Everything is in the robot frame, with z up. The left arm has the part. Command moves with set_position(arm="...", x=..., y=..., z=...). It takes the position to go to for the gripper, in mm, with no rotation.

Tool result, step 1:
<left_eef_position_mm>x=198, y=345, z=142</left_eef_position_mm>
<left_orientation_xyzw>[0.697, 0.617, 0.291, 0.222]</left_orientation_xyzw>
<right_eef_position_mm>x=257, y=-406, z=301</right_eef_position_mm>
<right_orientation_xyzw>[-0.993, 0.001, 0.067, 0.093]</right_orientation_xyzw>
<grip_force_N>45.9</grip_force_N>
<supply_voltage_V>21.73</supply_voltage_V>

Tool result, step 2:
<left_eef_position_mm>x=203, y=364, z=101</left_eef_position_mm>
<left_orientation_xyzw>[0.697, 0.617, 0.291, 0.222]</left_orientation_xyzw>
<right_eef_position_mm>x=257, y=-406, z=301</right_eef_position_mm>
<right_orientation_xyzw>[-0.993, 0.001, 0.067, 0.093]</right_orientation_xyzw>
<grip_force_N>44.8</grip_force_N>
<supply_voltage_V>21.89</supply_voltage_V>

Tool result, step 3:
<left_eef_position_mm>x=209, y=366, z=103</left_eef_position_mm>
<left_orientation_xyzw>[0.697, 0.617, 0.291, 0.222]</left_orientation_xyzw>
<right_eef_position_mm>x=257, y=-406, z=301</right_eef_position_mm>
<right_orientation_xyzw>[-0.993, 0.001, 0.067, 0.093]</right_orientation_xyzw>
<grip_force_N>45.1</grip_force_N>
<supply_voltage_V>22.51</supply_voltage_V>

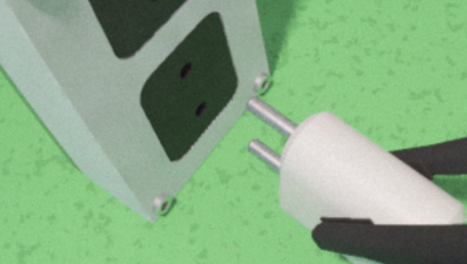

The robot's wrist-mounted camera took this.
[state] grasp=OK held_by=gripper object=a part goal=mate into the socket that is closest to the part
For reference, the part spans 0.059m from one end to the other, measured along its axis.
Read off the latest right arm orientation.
[-0.993, 0.001, 0.067, 0.093]
